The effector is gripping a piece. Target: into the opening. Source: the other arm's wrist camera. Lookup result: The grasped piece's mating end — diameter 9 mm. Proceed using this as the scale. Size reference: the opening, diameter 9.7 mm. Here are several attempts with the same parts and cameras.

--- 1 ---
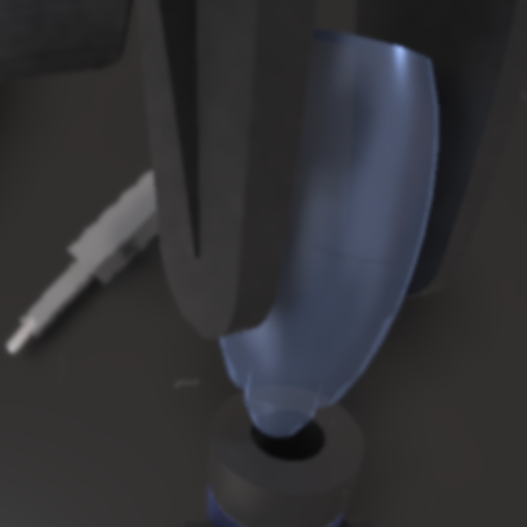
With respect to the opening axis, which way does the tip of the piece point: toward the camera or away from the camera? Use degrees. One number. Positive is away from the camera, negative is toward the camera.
-3
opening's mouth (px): (288, 434)

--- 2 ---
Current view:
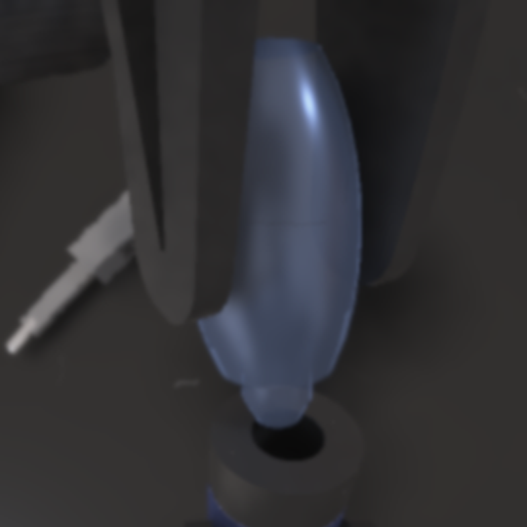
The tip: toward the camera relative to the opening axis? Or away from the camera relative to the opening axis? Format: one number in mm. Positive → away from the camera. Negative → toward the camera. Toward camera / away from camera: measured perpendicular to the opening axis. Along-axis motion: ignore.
+2.3
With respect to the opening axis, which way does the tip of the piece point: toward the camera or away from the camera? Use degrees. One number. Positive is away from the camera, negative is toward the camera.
-10
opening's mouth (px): (288, 434)

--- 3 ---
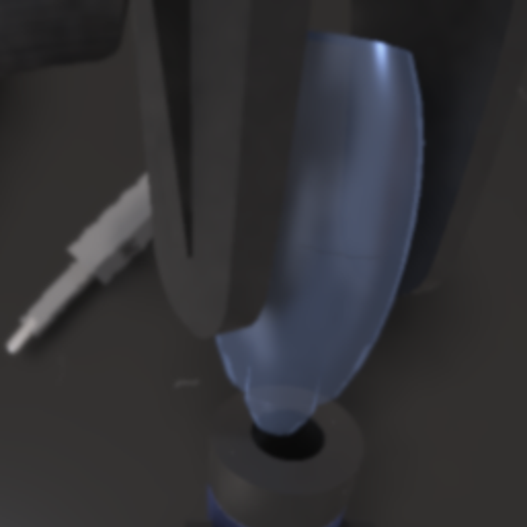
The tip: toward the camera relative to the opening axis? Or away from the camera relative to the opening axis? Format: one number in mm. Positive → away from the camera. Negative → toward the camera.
+0.5
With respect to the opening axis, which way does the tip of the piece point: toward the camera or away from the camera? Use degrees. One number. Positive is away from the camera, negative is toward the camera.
-2
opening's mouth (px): (288, 434)

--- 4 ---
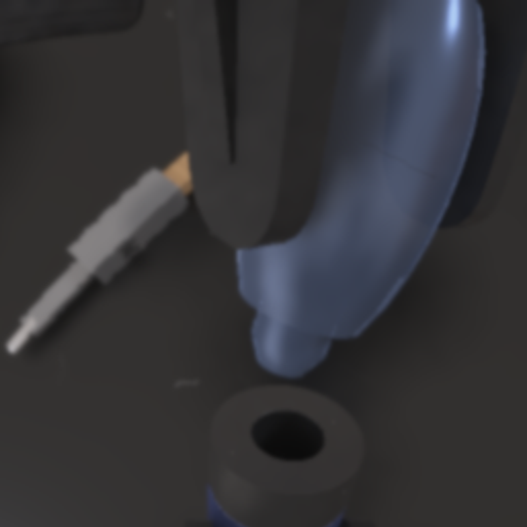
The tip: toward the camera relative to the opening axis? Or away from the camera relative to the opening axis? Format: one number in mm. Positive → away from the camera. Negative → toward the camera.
+0.9
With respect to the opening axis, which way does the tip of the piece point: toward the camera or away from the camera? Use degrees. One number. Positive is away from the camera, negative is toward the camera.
-9
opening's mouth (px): (288, 434)

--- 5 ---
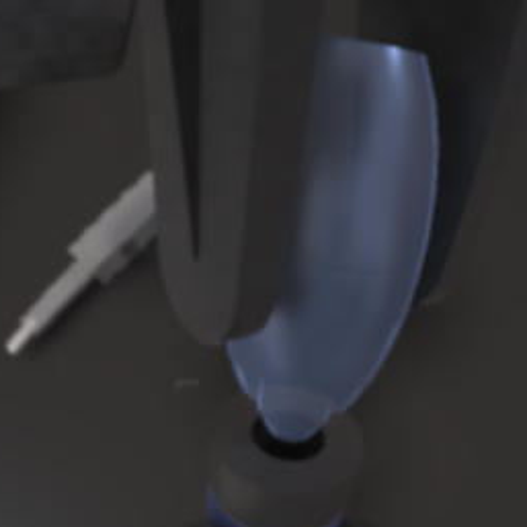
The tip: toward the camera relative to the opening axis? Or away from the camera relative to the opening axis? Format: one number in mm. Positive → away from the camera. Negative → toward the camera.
-0.1
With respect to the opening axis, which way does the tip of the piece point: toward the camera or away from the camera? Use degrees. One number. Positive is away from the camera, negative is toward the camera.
0
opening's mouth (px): (288, 434)

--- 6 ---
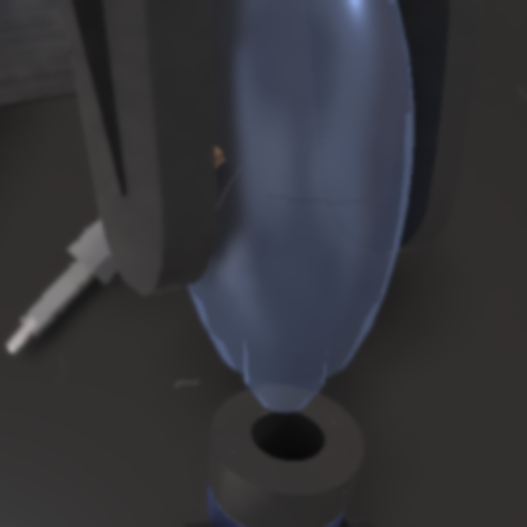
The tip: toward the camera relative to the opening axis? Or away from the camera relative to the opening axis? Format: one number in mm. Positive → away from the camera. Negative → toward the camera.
-3.3
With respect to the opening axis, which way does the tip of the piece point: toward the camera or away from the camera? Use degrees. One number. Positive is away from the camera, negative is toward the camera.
+3
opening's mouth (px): (288, 434)

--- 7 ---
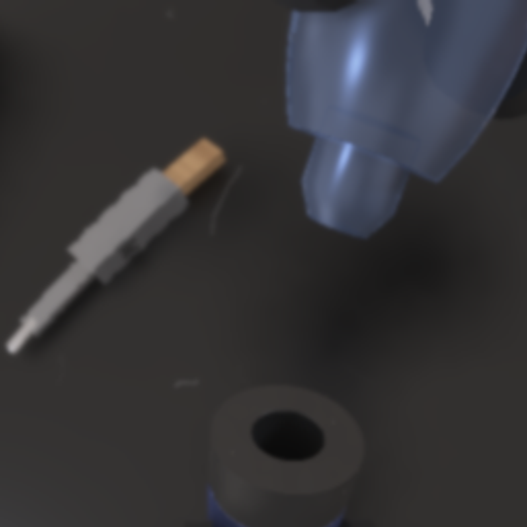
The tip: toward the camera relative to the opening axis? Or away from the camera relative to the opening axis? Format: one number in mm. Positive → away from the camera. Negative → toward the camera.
-1.6
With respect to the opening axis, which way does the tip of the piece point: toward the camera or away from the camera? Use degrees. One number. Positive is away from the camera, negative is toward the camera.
-12
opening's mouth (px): (288, 434)

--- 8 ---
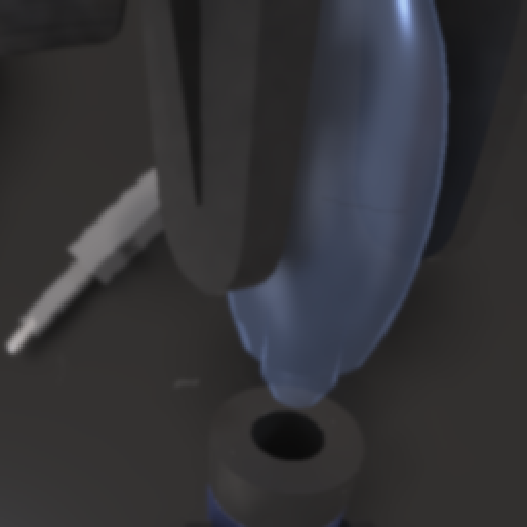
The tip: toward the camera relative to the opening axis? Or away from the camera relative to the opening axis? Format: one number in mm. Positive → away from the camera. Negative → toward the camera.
0.0
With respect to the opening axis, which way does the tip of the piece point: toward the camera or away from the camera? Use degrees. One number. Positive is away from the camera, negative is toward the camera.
0
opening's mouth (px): (288, 434)
